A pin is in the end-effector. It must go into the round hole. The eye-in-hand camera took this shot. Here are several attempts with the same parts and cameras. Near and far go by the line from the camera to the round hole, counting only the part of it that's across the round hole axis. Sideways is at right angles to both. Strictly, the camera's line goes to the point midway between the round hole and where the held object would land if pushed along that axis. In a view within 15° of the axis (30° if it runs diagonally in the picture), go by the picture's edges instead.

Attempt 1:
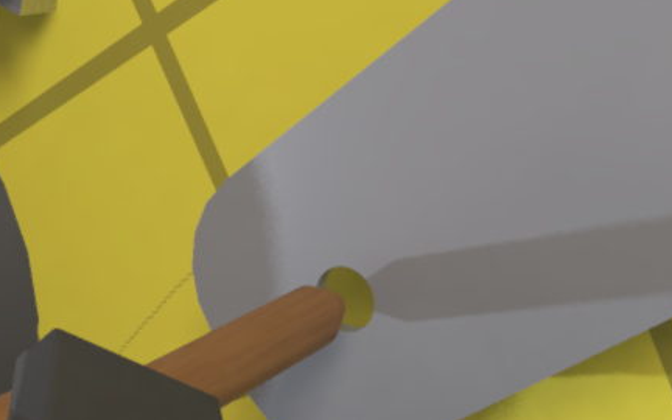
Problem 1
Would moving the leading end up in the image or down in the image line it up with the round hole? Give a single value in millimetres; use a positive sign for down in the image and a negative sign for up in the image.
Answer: 0.1
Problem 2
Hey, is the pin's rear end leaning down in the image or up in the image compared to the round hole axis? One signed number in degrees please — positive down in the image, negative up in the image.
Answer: 0
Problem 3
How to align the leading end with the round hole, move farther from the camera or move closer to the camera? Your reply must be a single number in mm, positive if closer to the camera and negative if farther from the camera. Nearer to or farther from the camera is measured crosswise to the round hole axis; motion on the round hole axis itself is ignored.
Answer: -0.1
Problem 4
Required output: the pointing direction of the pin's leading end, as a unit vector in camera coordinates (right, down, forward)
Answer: [0.56, -0.37, 0.74]

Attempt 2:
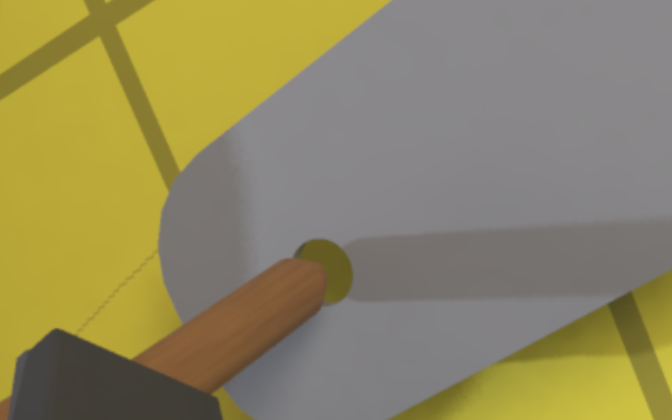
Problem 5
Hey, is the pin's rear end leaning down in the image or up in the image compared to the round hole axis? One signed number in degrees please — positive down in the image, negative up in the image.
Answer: 5
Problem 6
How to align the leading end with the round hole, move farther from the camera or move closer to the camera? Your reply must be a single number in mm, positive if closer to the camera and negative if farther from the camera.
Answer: 0.3
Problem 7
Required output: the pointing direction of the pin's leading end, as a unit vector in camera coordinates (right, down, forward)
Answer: [0.51, -0.44, 0.74]

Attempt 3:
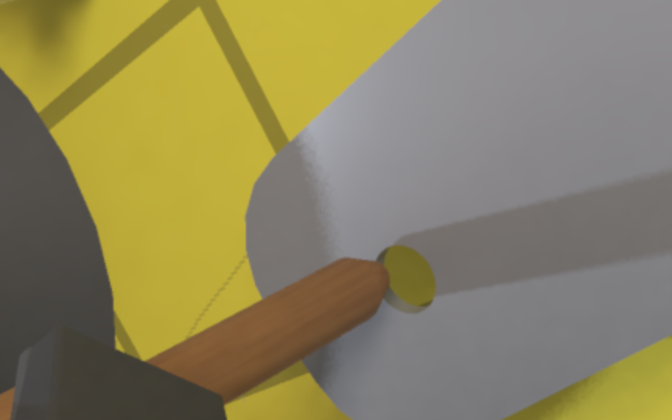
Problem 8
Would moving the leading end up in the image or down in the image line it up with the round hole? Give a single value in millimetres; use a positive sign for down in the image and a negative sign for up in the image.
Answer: 1.9
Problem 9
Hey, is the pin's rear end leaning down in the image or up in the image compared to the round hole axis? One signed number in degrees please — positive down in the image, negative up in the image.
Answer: -3
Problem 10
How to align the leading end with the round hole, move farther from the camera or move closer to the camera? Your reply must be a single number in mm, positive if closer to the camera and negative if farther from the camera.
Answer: 2.3
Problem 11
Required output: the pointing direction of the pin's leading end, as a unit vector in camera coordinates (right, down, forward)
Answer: [0.65, -0.42, 0.64]

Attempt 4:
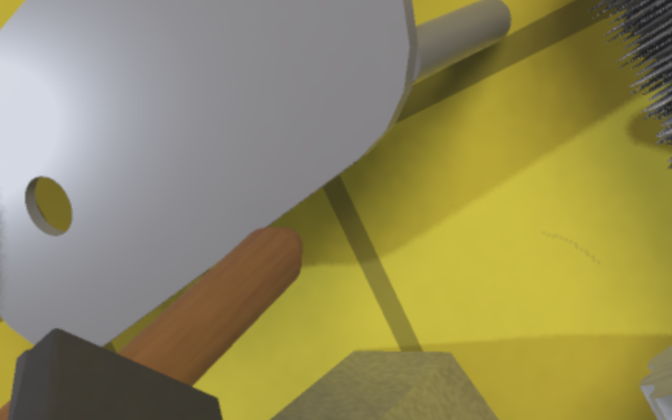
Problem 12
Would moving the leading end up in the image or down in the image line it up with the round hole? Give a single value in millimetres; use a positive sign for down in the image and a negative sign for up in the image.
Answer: -15.8
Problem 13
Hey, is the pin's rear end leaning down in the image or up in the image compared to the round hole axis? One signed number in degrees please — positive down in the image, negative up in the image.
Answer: 7
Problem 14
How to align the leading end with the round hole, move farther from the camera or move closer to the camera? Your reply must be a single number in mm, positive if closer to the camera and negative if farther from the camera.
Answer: -30.5
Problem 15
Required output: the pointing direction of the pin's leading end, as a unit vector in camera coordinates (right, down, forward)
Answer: [0.44, -0.53, 0.73]

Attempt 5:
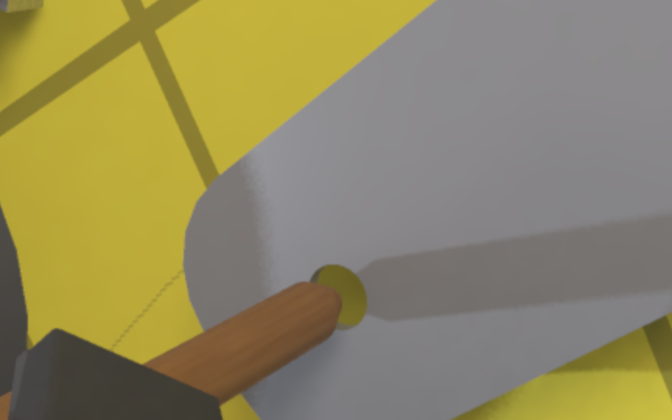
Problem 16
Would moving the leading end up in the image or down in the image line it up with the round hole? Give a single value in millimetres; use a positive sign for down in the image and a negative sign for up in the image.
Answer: 0.1
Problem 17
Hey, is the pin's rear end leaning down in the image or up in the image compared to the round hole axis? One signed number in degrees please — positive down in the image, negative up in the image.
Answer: 0
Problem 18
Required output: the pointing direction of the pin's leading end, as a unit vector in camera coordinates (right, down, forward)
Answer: [0.55, -0.38, 0.74]

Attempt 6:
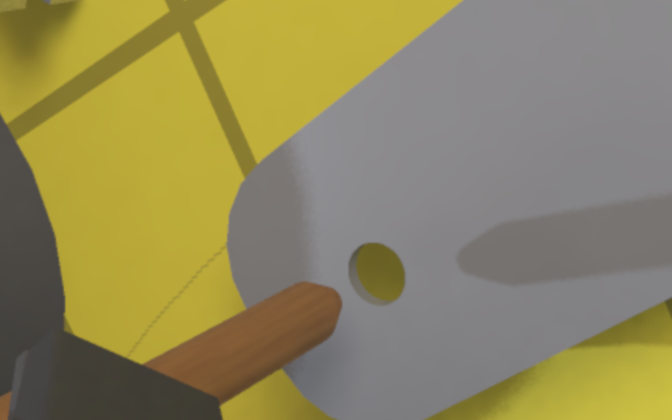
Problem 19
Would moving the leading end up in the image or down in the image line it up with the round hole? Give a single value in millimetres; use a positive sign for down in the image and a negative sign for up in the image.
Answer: 0.0
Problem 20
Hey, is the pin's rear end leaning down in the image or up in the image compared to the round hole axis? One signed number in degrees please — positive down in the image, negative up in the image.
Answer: 0
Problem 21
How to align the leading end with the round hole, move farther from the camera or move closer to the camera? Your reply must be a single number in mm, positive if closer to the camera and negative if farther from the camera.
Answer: 0.0
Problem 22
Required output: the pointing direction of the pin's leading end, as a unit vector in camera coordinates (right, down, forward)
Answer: [0.55, -0.38, 0.74]

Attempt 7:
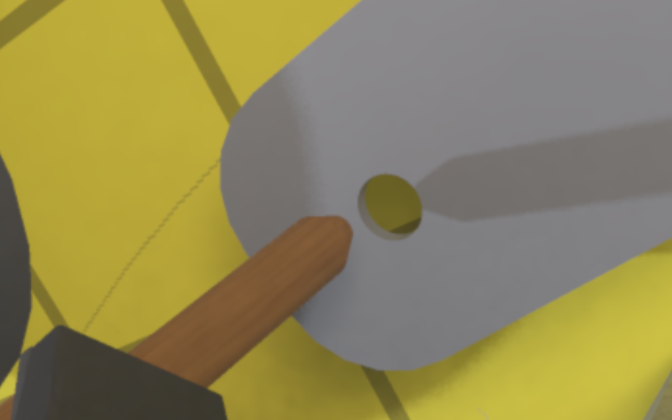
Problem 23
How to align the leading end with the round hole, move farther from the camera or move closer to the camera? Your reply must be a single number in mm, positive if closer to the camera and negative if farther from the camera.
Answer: 2.3
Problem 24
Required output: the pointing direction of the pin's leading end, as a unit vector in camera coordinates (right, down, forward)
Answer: [0.55, -0.53, 0.64]

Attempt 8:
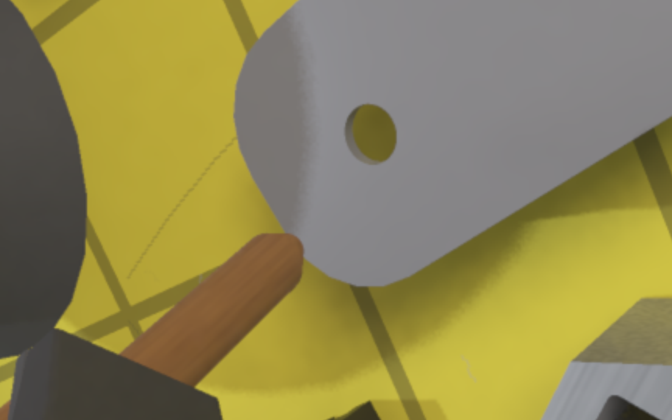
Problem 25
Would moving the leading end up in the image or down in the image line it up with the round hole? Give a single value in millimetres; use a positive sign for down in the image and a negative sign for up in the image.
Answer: -8.1
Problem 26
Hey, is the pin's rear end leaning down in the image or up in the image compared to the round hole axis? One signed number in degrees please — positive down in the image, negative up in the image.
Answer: 9
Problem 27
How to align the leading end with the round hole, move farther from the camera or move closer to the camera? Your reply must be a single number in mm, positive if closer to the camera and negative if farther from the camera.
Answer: -1.8
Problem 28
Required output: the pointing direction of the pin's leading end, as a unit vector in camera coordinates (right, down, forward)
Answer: [0.44, -0.52, 0.73]
